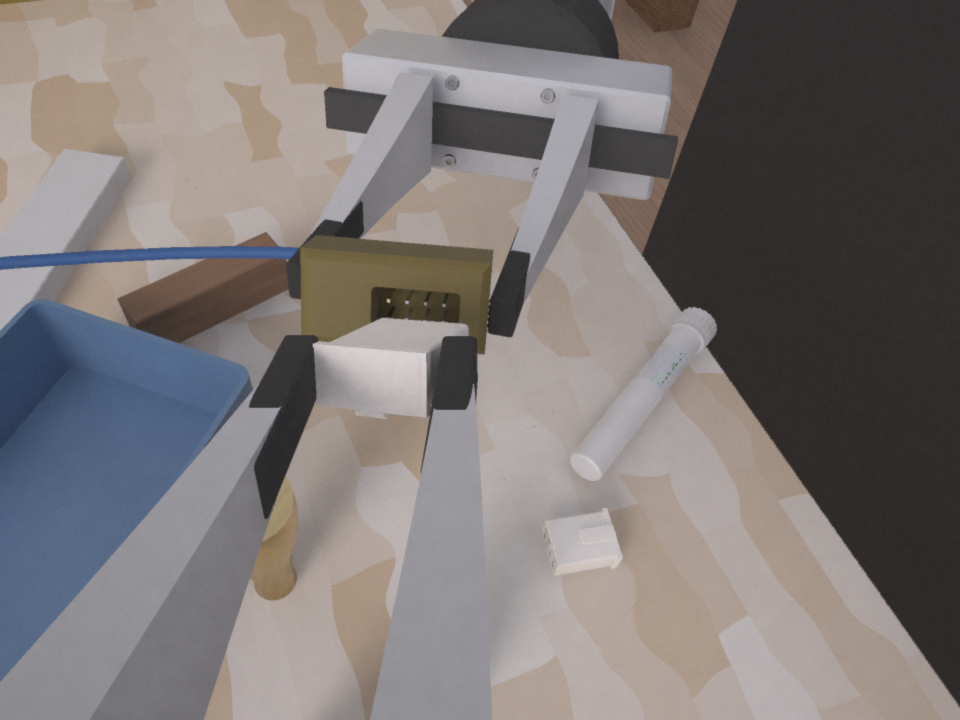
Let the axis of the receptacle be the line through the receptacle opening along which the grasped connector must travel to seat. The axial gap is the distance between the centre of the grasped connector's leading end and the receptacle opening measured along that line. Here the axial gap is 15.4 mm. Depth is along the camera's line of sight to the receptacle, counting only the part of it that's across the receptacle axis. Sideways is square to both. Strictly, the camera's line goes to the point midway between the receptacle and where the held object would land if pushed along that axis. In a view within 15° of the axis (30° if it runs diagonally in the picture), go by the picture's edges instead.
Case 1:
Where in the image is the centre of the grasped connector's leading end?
(423, 346)

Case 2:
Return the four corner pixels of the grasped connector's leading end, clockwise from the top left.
(379, 317), (469, 323), (468, 375), (380, 367)

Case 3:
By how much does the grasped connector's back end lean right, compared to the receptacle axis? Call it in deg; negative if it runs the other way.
-15.8

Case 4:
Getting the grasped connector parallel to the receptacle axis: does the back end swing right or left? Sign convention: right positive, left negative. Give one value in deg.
15.8

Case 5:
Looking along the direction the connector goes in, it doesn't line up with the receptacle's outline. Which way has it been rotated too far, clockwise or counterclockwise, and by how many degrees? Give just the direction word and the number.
counterclockwise 4.6

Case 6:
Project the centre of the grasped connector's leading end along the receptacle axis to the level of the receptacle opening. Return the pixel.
(430, 323)

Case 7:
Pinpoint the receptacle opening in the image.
(415, 313)

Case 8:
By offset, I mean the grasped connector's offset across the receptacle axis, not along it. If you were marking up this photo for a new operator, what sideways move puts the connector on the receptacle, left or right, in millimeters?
Left, 4.1 mm

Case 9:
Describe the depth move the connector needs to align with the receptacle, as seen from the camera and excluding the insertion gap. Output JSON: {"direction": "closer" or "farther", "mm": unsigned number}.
{"direction": "closer", "mm": 0.9}

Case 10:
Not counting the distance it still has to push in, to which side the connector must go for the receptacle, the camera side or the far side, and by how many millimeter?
To the camera side, 0.9 mm.

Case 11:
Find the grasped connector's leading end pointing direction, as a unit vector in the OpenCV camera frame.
[0.28, -0.23, 0.93]

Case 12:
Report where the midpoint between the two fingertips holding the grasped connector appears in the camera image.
(382, 358)

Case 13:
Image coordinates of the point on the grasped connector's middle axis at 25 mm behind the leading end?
(372, 378)
